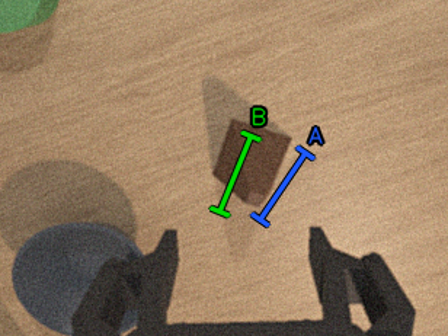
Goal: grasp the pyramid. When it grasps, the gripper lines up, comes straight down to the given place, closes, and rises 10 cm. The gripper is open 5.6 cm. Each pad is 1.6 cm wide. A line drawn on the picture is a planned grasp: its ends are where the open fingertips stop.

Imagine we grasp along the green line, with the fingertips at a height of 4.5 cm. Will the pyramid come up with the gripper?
Yes.
